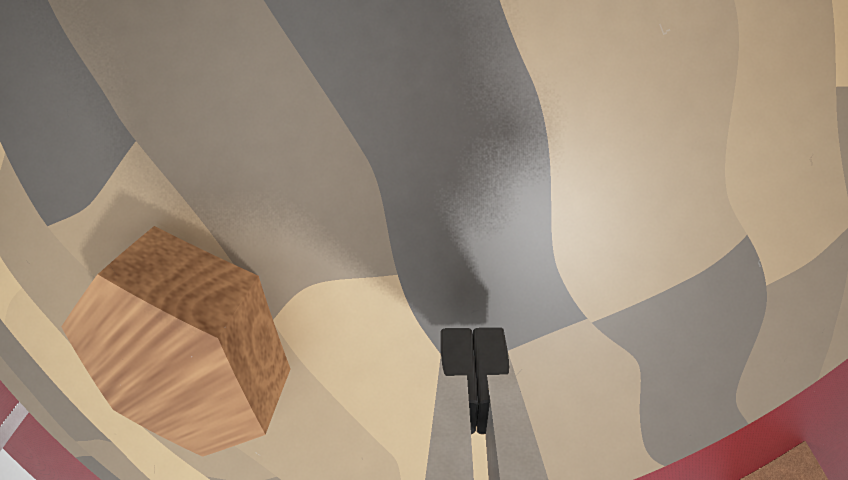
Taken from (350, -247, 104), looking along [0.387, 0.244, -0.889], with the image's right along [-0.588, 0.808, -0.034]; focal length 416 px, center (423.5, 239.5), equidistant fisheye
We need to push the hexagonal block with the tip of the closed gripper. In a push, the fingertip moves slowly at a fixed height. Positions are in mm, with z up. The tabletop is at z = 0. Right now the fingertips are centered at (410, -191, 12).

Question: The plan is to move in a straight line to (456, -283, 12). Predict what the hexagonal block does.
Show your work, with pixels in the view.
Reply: The push goes from (471, 344) to (151, 284).
In the view, it goes mostly left.
The center of mass is at (173, 351). Projected to the push's height, it's at (178, 344).
The push's line passes above the center of mass.
Pushing left, above the center of mass, turns it counterclockwise.
Answer: It slides, and turns counterclockwise by about 40° (seen from above).

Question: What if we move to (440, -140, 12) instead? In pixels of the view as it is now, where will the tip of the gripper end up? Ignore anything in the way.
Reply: (519, 448)

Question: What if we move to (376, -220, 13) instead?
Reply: (467, 204)

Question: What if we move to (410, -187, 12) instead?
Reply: (481, 350)

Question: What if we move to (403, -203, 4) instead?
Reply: (452, 296)

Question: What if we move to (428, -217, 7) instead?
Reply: (364, 330)
